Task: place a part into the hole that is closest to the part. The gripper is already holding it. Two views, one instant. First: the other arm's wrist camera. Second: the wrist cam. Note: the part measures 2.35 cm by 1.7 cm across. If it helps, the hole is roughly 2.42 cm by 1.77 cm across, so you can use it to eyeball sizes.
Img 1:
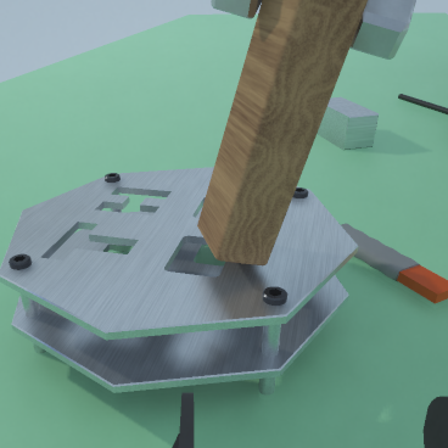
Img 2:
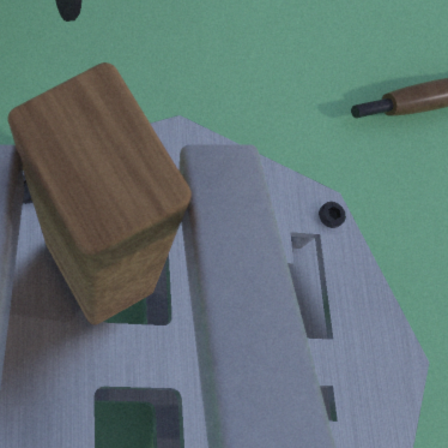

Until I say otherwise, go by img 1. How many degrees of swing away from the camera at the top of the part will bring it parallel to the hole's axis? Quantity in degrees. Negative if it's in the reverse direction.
-4
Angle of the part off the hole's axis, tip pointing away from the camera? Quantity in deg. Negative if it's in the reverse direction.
-4
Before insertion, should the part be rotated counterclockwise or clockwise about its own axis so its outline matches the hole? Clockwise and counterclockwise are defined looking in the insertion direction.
Clockwise
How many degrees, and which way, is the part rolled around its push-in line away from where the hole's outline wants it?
29° counterclockwise.
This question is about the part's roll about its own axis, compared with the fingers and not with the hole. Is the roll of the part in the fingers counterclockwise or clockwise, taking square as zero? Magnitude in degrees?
29 degrees counterclockwise
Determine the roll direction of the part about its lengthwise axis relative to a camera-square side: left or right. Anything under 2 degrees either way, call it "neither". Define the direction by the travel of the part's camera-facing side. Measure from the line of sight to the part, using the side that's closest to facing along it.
Right
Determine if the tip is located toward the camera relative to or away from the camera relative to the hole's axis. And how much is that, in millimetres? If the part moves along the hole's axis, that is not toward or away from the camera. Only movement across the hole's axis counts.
2 mm toward
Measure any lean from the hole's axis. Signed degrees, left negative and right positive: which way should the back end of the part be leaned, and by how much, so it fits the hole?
-16°
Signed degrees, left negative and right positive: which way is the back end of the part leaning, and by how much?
+16°
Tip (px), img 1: (230, 245)
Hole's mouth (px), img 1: (200, 254)
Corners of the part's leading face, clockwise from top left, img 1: (197, 226), (241, 232), (266, 266), (216, 260)
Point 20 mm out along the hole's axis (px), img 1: (199, 196)
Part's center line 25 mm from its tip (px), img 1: (256, 168)
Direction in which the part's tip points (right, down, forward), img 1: [-0.25, 0.83, 0.50]
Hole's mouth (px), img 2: (134, 273)
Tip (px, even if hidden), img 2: (99, 264)
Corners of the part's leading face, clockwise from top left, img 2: (45, 238), (105, 206), (154, 290), (92, 324)
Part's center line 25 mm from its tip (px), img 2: (99, 240)
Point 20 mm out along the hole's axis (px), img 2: (160, 246)
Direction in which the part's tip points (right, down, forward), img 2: [0.00, 0.28, 0.96]
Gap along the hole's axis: 5 mm
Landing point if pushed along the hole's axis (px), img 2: (94, 270)
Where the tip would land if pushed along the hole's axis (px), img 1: (229, 258)
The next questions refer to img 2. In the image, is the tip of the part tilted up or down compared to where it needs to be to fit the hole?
up
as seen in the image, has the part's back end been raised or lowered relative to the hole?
it's been lowered.
